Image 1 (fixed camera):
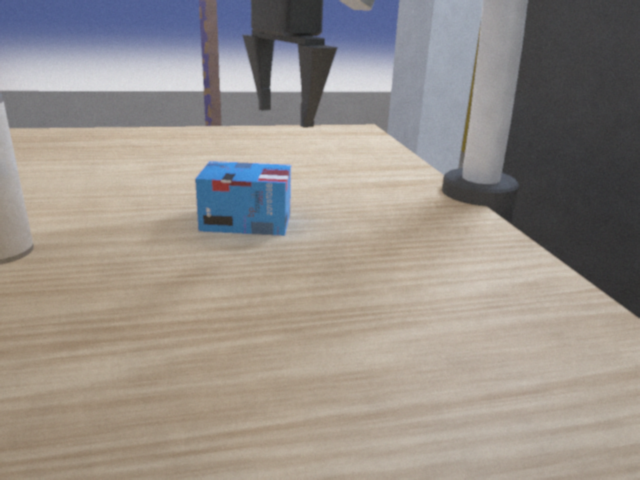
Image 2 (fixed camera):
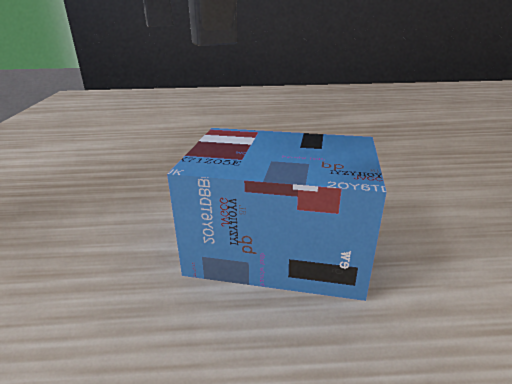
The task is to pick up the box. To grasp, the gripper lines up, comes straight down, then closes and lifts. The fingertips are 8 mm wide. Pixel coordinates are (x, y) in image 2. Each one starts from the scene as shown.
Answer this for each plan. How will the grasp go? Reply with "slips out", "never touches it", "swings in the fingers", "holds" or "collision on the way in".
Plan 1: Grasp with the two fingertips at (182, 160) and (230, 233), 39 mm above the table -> slips out
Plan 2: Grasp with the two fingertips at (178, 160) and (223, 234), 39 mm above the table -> slips out
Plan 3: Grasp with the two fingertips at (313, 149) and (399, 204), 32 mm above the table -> slips out
